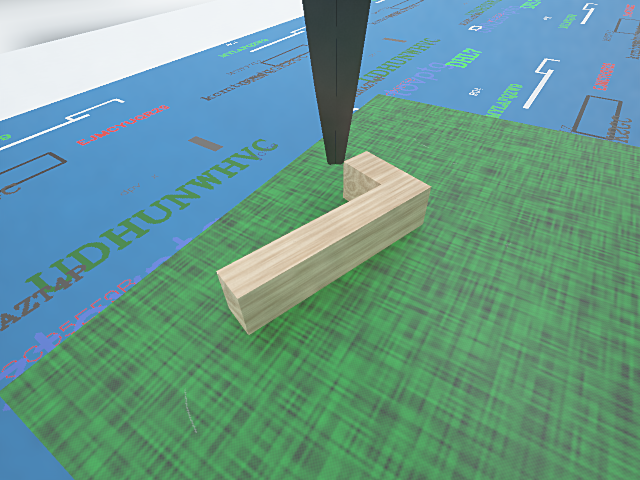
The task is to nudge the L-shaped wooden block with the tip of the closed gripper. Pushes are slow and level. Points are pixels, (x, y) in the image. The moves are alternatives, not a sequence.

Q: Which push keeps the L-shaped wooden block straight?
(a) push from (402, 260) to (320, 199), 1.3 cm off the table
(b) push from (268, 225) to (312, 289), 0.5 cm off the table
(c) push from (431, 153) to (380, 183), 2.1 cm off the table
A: (c)

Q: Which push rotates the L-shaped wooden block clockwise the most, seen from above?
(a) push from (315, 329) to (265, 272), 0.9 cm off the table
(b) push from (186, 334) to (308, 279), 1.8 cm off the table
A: (a)

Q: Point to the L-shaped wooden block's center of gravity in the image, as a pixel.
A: (344, 229)
